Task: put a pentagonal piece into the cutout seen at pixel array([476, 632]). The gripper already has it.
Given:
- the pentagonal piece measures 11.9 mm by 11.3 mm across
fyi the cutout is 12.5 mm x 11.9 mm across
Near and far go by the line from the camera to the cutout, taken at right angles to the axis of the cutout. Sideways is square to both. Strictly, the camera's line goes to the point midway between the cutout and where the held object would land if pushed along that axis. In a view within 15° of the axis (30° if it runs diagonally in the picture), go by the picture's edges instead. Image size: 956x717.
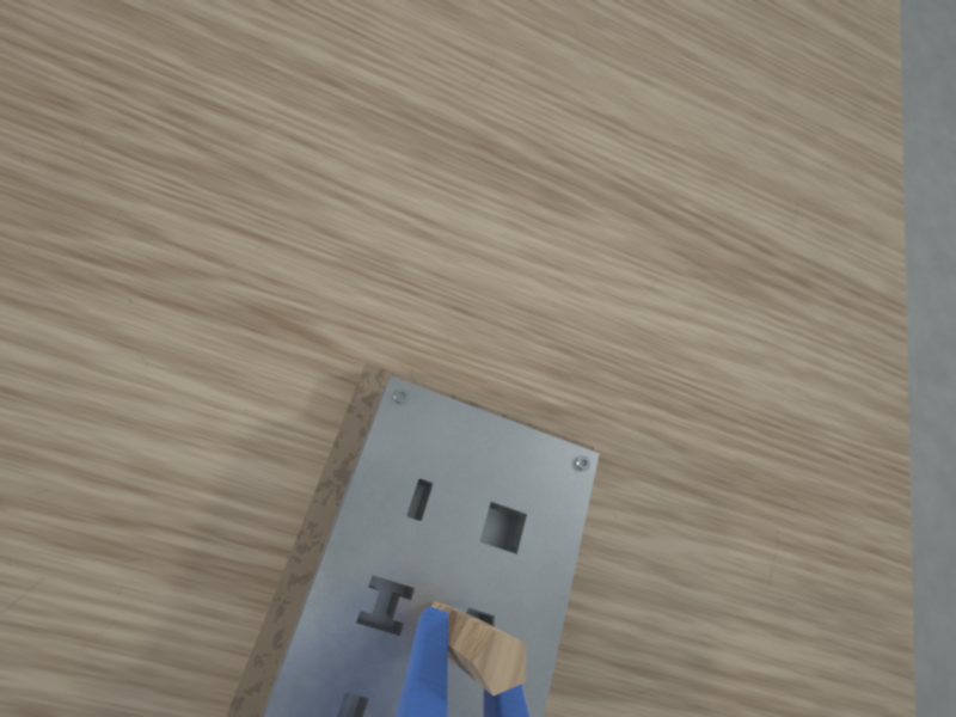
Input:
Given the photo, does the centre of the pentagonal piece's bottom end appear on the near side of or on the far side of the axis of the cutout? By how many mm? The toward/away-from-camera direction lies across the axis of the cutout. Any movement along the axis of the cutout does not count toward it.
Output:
11.3 mm to the near side
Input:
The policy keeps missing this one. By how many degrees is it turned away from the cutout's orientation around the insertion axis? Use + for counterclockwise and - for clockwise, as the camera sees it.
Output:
-3°
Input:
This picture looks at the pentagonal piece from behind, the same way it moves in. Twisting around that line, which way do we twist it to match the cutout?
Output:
Counterclockwise.
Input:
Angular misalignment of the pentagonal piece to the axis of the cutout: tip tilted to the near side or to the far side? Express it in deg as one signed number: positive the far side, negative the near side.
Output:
-1
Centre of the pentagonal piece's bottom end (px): (440, 622)
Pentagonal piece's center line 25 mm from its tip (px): (462, 637)
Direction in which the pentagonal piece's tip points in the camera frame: [-0.29, 0.28, 0.91]
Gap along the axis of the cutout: 0.2 mm
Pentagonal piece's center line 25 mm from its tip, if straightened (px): (461, 636)
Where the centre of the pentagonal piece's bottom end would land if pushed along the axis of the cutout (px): (439, 622)
